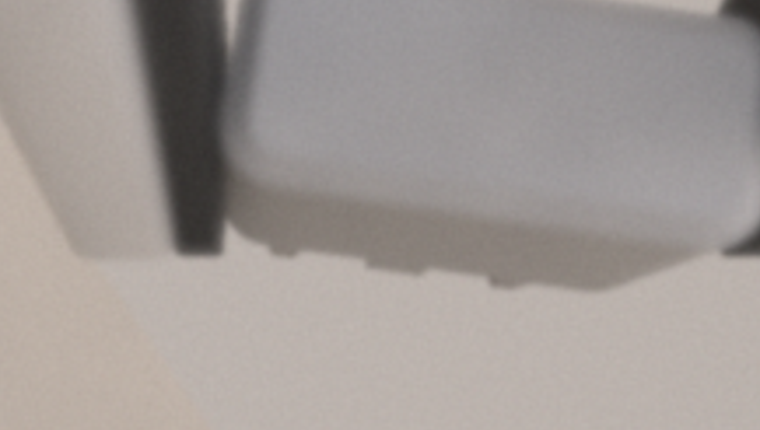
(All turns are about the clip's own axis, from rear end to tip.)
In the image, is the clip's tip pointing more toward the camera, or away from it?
Away
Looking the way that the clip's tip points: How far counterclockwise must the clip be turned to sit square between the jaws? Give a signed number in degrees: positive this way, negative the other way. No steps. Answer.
8
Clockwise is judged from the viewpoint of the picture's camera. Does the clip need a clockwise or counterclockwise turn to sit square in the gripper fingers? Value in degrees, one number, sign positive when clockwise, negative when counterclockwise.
-8
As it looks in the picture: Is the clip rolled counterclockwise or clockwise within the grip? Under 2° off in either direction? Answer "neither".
Clockwise
